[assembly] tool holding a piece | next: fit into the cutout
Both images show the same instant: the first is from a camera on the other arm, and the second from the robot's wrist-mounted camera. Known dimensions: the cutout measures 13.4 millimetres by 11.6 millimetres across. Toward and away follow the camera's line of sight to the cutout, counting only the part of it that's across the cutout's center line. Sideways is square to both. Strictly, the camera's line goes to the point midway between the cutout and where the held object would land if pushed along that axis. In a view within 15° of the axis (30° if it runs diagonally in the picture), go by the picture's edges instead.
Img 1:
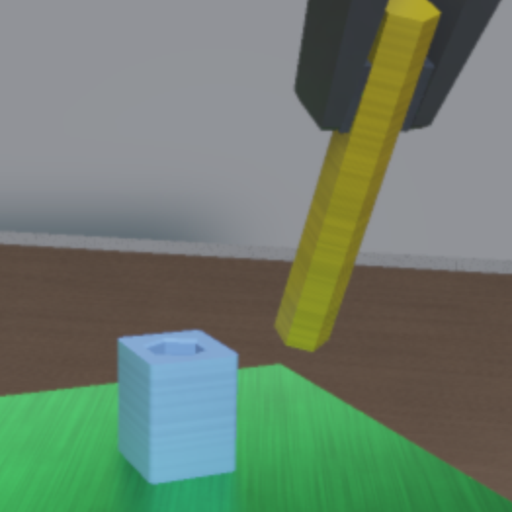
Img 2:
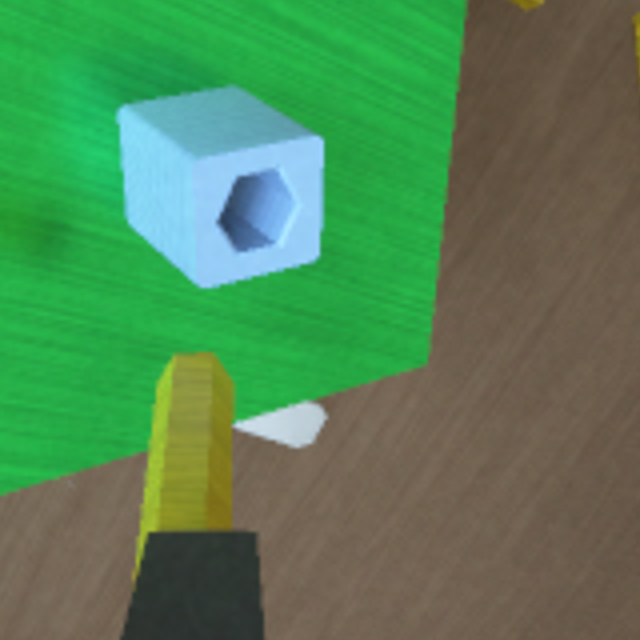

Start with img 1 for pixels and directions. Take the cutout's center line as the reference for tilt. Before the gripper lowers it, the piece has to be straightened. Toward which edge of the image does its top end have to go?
Left

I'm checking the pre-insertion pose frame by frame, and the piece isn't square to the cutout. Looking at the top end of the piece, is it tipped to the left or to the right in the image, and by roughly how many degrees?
To the right, about 10°

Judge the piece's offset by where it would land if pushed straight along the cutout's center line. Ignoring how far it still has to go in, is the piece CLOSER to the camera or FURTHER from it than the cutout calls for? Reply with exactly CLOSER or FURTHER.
CLOSER

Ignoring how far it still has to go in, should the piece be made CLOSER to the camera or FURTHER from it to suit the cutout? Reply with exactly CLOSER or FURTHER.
FURTHER

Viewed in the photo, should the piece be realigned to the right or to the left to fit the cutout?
Left

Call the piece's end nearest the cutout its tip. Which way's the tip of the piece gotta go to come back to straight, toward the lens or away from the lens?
Toward

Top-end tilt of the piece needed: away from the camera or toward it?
The top end needs tilting 27° away from the camera.
